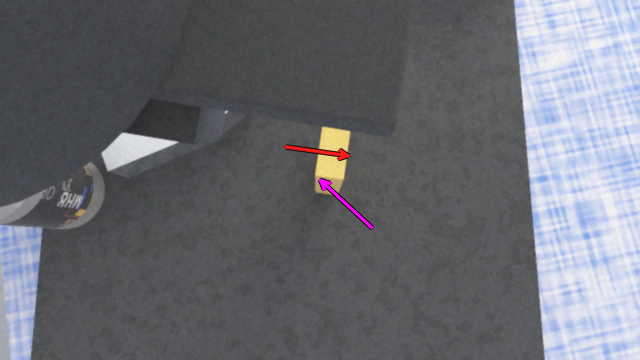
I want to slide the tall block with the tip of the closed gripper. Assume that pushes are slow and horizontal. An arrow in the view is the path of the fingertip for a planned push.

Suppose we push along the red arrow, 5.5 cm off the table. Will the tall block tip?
Yes
